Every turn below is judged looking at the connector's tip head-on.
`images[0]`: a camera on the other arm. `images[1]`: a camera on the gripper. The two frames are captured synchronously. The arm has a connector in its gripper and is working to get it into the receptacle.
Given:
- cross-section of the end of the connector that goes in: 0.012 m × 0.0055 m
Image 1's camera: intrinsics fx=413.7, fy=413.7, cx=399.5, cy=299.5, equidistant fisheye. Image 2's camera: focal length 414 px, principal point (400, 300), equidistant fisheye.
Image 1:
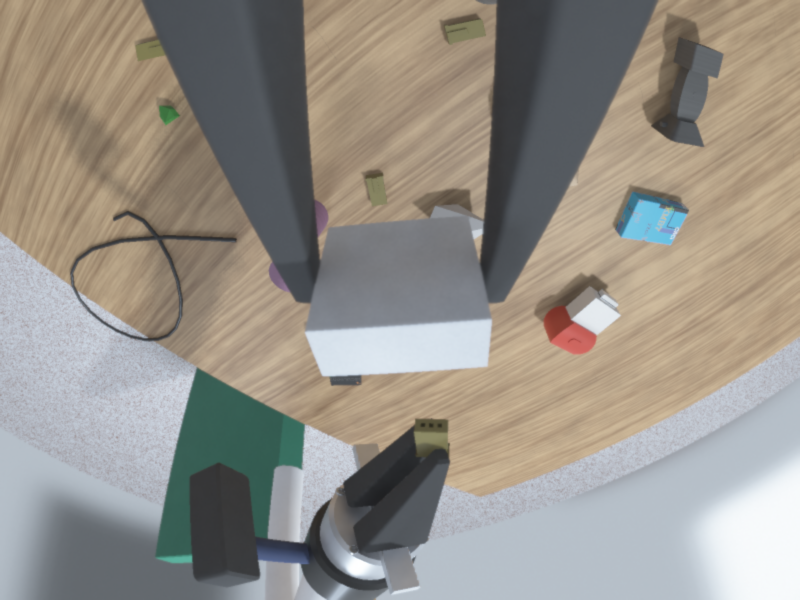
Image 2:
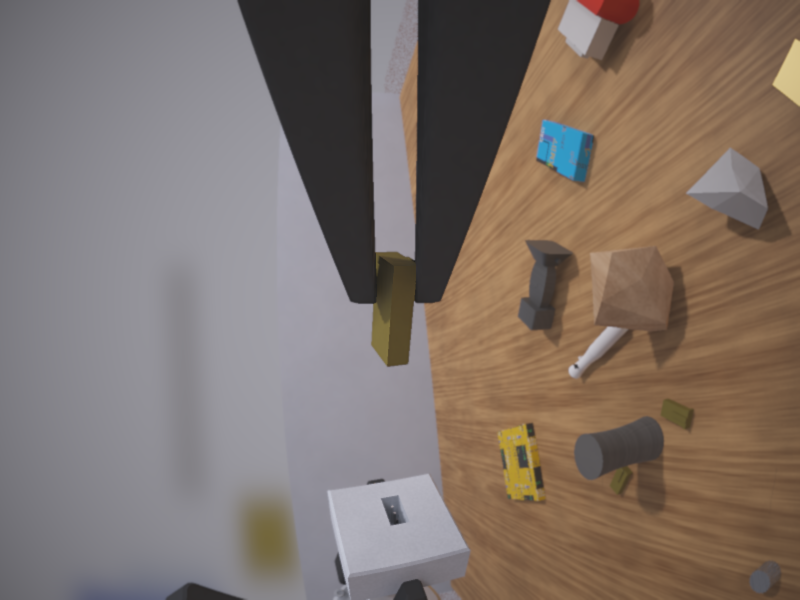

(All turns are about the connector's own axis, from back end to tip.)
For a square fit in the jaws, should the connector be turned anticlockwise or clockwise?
anticlockwise
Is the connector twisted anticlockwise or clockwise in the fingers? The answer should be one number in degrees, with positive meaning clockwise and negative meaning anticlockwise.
21
